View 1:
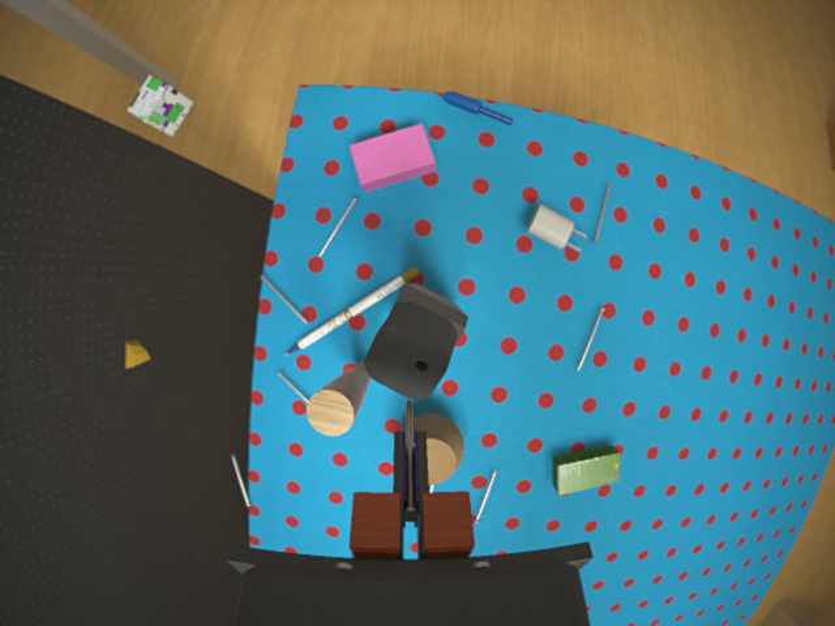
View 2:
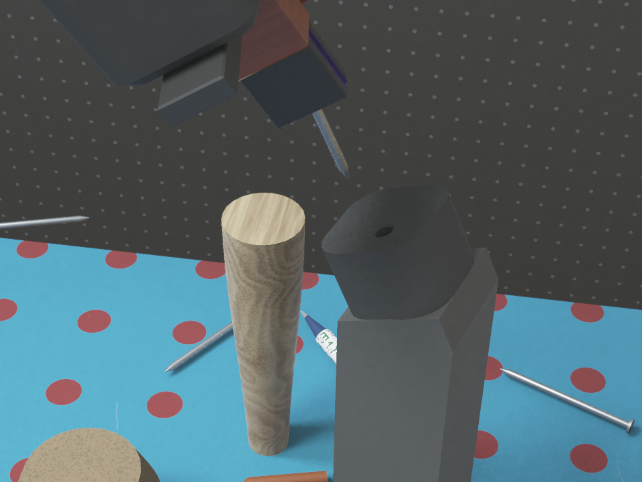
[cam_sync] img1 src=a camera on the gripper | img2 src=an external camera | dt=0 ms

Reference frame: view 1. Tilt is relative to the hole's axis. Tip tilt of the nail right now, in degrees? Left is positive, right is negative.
+14°
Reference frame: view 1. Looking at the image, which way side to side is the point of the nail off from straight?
Left
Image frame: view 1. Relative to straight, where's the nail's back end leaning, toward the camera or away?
It's leaning toward the camera.
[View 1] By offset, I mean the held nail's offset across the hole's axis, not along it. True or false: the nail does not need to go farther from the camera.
True
